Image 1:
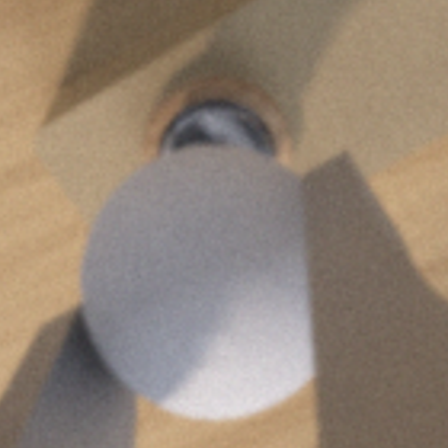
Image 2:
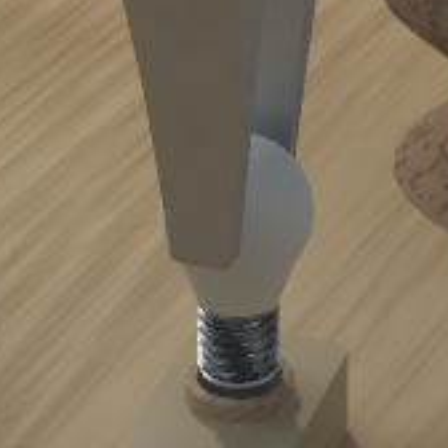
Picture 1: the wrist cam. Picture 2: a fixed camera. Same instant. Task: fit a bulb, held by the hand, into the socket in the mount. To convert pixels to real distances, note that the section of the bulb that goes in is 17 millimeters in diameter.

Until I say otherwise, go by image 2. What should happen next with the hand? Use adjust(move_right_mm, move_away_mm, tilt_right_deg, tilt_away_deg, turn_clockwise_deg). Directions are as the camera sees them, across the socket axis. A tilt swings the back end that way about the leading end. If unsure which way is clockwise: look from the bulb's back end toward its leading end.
adjust(0.2, 0.2, 0, 0, 0)
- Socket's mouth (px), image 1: [217, 154]
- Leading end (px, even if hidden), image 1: [218, 158]
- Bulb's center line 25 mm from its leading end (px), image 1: [215, 234]
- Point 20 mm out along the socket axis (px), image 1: [215, 211]
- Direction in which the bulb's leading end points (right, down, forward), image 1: [0.03, -0.29, 0.96]
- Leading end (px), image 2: [238, 368]
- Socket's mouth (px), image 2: [239, 375]
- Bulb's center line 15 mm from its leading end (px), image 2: [238, 304]
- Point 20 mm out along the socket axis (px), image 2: [239, 289]
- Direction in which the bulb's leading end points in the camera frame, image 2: [0.00, 0.94, 0.34]
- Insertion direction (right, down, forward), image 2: [0.00, 0.94, 0.35]
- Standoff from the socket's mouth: 1.6 mm
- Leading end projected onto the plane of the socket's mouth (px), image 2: [239, 375]
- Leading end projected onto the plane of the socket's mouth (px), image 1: [218, 154]
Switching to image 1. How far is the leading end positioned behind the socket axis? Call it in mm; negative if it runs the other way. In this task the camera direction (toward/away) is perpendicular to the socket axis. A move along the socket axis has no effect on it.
0.0
